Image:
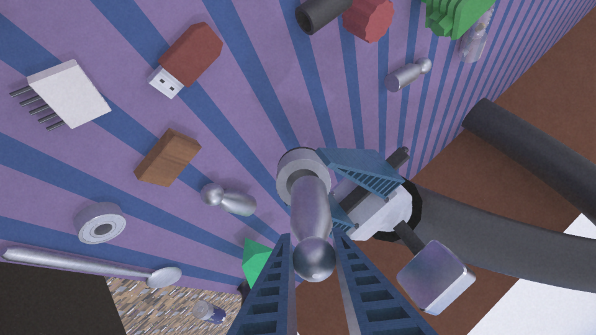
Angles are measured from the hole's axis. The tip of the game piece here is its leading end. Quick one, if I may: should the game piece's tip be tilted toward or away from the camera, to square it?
Away
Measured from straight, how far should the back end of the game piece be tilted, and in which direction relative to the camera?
6.1°, toward the camera
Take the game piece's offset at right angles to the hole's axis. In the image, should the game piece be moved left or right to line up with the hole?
Left
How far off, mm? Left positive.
-2.7 mm
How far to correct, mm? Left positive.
2.7 mm
